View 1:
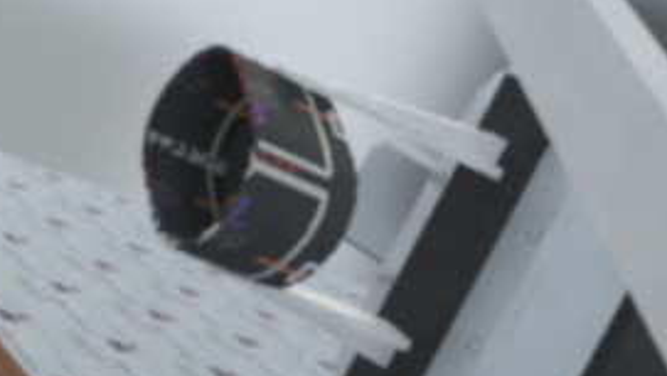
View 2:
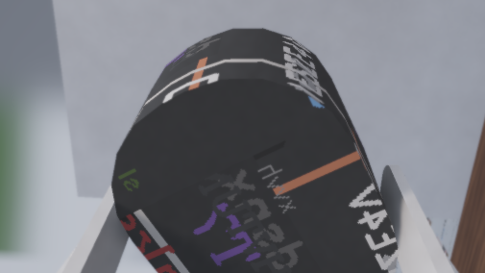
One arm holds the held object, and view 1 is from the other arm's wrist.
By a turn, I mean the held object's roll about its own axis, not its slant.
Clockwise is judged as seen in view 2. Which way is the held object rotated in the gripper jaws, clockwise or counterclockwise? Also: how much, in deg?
Counterclockwise, 29 degrees
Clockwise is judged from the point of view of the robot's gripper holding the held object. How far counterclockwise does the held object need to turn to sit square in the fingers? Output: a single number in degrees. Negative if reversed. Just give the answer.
-29
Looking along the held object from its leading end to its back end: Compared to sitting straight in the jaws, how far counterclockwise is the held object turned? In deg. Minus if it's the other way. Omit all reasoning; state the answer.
-29
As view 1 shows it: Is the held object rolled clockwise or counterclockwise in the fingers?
Clockwise
